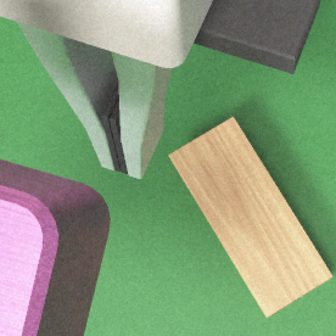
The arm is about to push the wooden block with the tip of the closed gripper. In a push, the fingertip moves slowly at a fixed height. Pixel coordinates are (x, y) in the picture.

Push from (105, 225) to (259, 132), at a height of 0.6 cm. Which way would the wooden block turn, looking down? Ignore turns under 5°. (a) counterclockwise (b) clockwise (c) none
b
